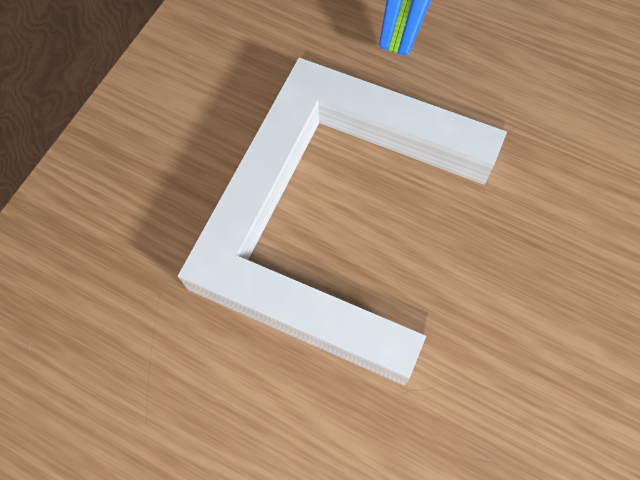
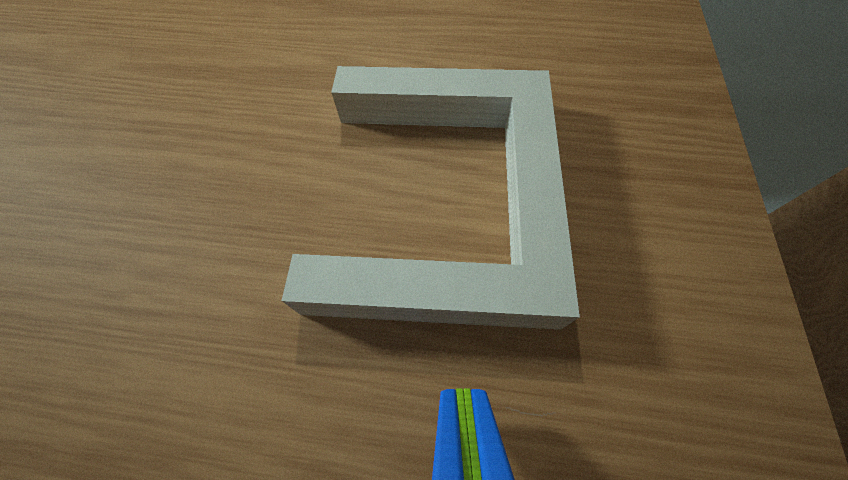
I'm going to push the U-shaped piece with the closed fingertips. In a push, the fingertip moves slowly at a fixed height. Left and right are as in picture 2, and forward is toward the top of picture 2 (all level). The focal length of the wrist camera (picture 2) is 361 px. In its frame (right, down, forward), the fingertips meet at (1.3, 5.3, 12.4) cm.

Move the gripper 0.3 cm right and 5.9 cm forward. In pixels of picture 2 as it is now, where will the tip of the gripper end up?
(464, 241)

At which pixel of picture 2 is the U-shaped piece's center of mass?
(463, 182)

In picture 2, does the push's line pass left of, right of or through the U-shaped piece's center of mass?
Through it

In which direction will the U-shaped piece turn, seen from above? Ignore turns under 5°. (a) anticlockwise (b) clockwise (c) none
c
